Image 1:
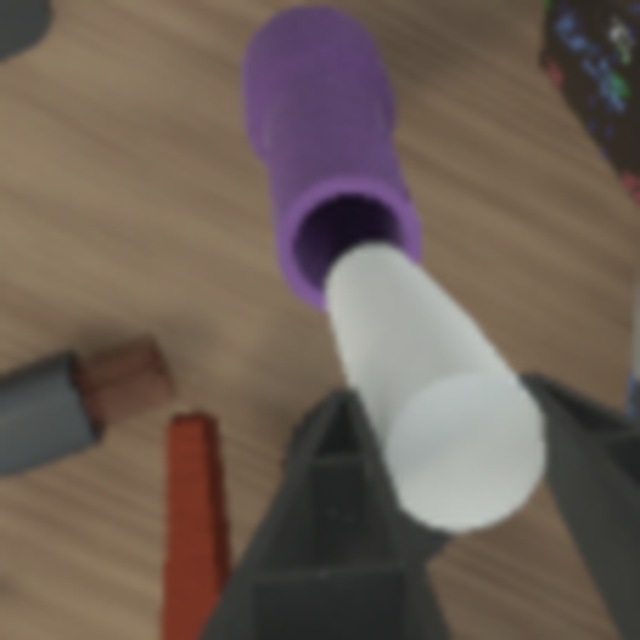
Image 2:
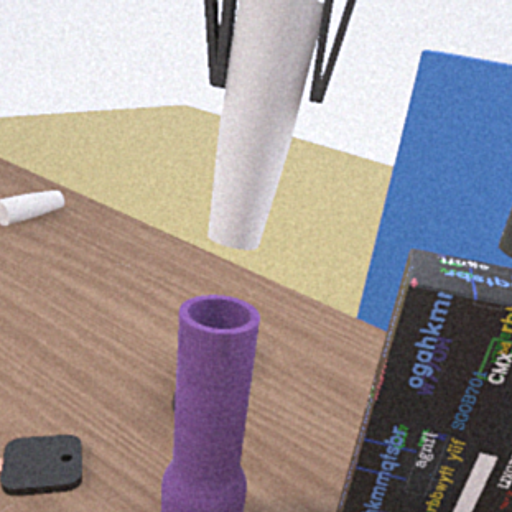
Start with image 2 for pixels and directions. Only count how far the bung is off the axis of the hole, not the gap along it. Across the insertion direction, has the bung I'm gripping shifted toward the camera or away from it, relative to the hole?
It has shifted away from the camera.
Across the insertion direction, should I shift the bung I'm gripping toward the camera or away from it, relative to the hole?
I should shift it toward the camera.
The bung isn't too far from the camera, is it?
Yes, it is.
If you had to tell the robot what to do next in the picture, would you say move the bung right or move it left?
I'd say move it left.
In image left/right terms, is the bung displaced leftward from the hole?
No
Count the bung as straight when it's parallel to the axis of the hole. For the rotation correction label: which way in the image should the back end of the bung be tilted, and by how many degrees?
Left, 6°
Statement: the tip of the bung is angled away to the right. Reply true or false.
false
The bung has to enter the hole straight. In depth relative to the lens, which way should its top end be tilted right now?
Toward the lens
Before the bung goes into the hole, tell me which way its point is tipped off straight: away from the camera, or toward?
Toward
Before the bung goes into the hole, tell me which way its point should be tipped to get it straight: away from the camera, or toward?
Away
